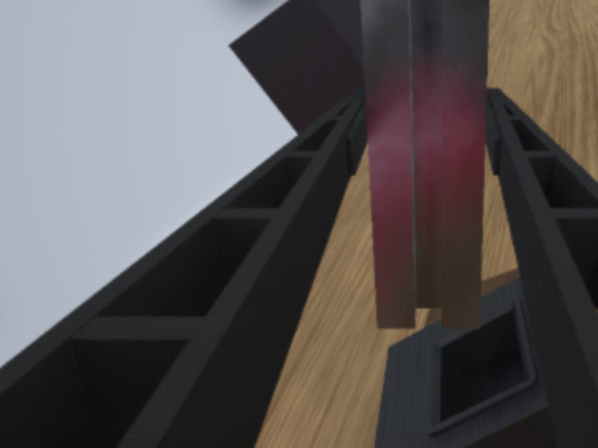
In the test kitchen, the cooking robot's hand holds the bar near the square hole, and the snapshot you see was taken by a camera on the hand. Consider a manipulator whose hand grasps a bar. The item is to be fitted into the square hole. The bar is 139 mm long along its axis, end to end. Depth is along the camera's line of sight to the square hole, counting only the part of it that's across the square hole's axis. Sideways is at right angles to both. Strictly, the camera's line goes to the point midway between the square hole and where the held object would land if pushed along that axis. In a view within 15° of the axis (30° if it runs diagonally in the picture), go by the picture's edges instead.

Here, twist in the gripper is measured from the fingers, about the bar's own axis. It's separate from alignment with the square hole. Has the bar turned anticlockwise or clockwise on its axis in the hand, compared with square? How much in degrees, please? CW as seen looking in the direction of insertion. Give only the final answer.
0°
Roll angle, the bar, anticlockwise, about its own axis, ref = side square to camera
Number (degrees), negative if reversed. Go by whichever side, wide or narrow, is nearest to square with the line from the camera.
-2
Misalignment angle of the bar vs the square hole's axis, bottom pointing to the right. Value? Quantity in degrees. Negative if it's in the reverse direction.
-29
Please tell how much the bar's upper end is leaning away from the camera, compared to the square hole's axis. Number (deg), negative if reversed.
-17
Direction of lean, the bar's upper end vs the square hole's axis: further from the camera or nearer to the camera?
Nearer
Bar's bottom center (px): (429, 294)
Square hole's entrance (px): (475, 357)
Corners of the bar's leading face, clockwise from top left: (387, 265), (473, 265), (480, 329), (377, 329)
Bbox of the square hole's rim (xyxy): [436, 305, 522, 418]
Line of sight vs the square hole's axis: 52°
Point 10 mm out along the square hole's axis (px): (459, 336)
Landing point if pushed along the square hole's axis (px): (475, 352)
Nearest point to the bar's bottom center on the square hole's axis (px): (429, 298)
